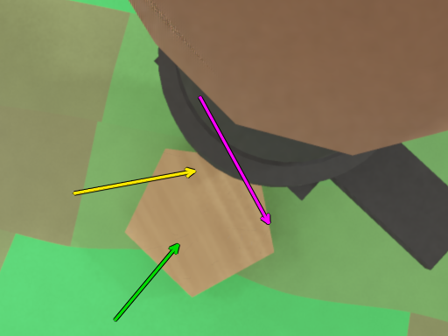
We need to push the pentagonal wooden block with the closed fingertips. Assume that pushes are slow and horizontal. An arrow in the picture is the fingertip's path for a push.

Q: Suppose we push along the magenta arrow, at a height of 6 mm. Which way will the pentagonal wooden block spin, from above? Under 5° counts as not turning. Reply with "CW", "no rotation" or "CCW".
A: CW
